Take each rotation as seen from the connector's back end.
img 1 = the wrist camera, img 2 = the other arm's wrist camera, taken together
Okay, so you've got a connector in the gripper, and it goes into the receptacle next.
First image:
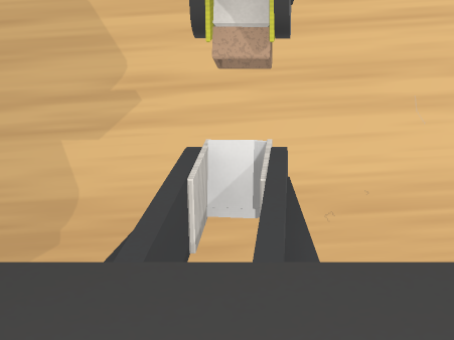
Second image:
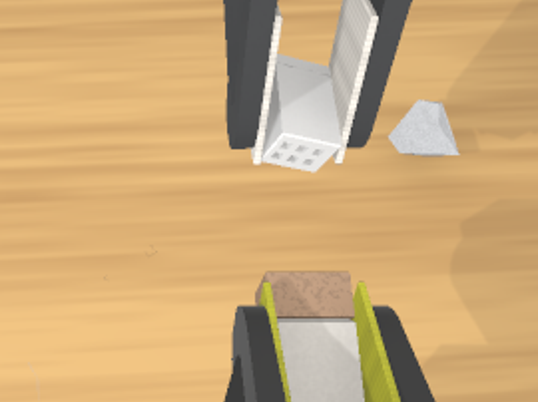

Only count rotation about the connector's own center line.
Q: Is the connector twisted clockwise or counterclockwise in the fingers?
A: Counterclockwise
